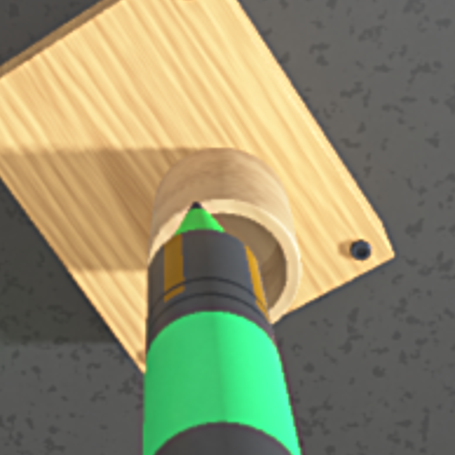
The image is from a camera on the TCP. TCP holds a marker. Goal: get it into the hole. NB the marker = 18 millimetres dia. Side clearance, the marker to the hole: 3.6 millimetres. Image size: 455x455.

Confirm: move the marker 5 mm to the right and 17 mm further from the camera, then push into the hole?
Not yet. Swing the marker's rear end 3° to the left, pivoting on its leading end. Then make that move, and slide it straight in.
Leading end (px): [196, 206]
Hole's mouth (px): [223, 271]
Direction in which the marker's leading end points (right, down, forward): [0.07, -0.27, 0.96]
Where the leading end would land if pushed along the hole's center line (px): [196, 192]
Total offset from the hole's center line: 18 mm
